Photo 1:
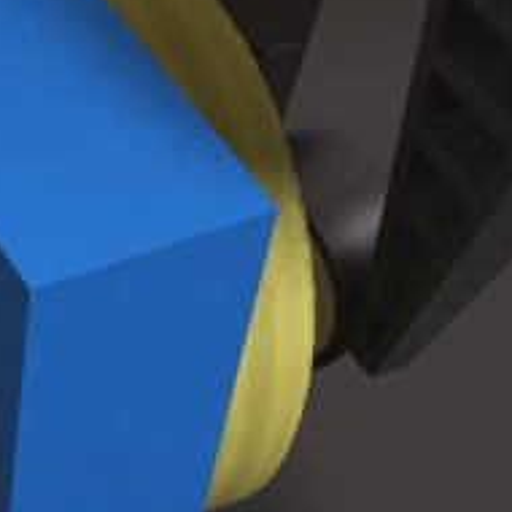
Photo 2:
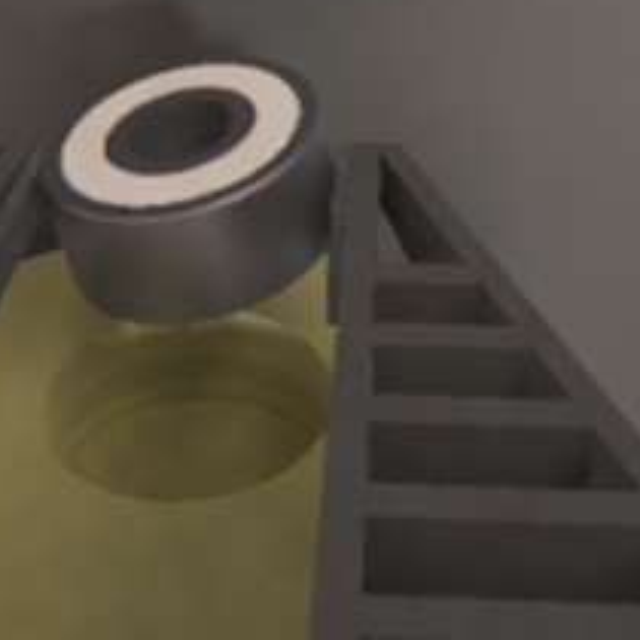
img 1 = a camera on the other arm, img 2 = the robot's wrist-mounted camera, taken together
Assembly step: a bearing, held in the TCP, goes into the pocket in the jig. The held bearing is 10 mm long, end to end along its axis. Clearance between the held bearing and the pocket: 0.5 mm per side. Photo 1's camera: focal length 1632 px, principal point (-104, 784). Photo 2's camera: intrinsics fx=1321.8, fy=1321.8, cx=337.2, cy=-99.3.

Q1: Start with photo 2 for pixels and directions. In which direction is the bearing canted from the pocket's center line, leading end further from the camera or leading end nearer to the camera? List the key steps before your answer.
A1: If it were straight, the bearing would be seen about 59° from end-on
It's seen about 54° from end-on
Its back end leans 59 - 54 = 5° nearer to the camera, so its leading end points further from the camera
Answer: Further
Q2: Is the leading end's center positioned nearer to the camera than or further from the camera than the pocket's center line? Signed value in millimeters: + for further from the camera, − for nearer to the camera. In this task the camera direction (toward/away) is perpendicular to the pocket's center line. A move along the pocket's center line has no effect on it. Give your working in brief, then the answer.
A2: Photo 2: leading end at (206, 227), pocket at (189, 395)
Photo 1: leading end at (271, 272), pocket at (169, 263)
Let g be the gap along the axis, d the offset away from photo 2's camera, and s the offset to the right in photo 2
s ≈ 1.9 mm
In photo 2 it looks 13.2 mm out along the axis: 0.79 g + 0.62 d - 0.01 s = 13.2
In photo 1 it looks 10.1 mm out along the axis: 0.9 g - 0.37 d + 0.24 s = 10.1
Solving: g = 12.8 mm, d = 5.0 mm
Answer: 5.0
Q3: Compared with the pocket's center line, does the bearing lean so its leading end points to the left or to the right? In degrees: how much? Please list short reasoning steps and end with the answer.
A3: Leading end at (206, 227)
10 mm back along its center line: (180, 129)
If it were straight, that would be at (202, 120)
The difference has a component of 22.8 px to the left
At about 12.29 px/mm, that's 22.8 / 12.29 = 1.9 mm
Its back end leans asin(1.9 / 10) = 11° that way, so its leading end points to the right
Answer: 11° right
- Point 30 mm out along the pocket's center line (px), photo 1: (413, 182)
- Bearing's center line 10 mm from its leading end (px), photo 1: (343, 228)
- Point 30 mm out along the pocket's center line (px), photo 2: (177, 68)
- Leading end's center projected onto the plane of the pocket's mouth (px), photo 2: (210, 356)
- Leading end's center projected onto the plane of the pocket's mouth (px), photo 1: (166, 307)
